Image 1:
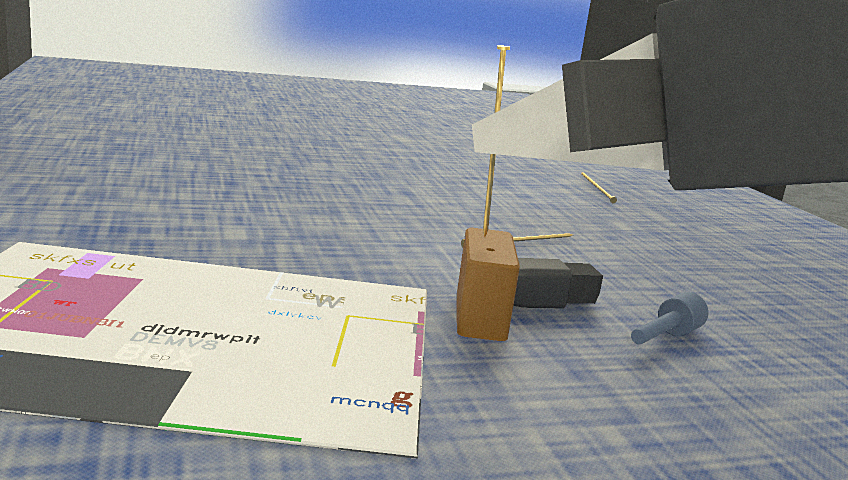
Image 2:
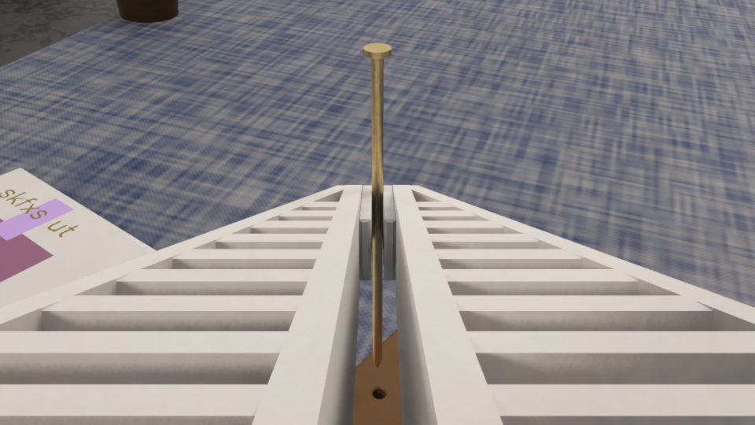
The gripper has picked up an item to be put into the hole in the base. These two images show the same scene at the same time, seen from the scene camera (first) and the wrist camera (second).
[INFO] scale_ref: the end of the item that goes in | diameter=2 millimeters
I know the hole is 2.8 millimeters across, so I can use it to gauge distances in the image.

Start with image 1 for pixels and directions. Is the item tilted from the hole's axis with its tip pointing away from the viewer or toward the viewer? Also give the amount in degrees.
away, 1°
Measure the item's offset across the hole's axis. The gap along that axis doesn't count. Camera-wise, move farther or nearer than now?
Nearer
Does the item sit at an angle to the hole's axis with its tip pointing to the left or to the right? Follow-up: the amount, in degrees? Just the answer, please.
right, 3°
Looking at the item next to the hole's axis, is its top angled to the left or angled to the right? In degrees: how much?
left, 3°
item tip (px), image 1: (484, 237)
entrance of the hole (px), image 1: (490, 249)
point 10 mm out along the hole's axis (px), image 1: (494, 224)
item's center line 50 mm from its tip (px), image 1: (497, 105)
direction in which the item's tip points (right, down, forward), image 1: [-0.07, 0.94, 0.34]
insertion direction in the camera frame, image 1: [-0.11, 0.94, 0.32]
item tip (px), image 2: (377, 367)
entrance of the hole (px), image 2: (379, 392)
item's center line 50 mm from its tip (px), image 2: (377, 162)
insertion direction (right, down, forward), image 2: [-0.05, 0.83, 0.55]
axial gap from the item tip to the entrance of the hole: 3.7 mm
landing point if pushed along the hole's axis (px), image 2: (376, 380)
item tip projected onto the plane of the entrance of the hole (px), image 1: (483, 246)
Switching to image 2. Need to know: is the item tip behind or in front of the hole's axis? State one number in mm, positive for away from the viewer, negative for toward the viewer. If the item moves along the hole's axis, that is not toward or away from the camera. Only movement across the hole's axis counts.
3.6
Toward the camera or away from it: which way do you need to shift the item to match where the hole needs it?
Toward
